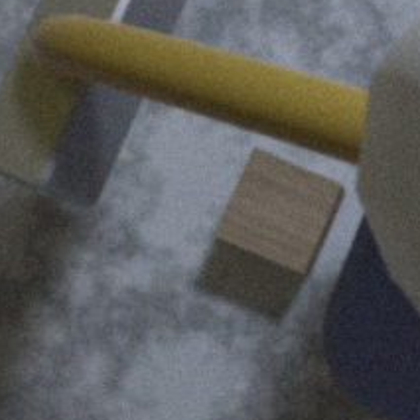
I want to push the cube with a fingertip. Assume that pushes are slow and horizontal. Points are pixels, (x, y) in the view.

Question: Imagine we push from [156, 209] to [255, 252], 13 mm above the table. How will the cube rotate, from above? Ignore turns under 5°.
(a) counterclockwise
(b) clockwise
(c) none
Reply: a
